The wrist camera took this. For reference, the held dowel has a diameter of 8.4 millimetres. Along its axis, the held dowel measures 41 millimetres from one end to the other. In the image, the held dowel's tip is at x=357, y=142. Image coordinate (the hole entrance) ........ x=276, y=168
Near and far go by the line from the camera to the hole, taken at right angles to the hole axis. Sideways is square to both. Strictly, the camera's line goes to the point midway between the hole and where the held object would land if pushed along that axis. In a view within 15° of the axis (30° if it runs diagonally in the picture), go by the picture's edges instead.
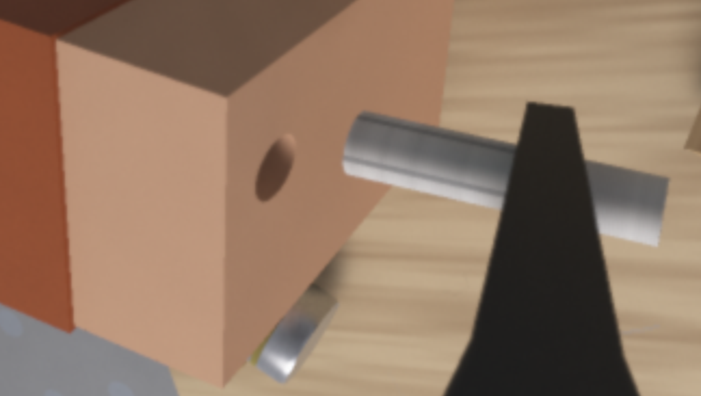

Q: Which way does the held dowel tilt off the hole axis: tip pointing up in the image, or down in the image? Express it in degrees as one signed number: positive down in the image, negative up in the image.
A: 6

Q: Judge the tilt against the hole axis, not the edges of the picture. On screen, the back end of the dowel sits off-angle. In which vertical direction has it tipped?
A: Up

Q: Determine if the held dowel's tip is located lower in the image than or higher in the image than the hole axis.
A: Higher

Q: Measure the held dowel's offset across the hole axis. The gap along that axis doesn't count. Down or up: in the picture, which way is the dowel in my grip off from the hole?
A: up

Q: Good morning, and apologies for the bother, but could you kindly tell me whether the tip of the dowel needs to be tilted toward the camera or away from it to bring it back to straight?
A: Away

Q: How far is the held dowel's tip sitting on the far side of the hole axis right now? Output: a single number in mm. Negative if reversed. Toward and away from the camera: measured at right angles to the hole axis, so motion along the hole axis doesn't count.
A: 1

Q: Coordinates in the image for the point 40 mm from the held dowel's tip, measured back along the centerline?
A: x=652, y=209

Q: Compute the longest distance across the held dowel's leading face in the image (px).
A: 66 px

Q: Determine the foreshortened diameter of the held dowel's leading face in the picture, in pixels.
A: 21 px

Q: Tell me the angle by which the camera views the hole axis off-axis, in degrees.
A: 64°

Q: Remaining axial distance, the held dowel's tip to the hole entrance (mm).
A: 9 mm

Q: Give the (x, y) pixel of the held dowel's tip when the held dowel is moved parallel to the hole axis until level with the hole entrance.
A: x=297, y=121

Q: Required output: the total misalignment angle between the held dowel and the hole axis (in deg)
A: 6°
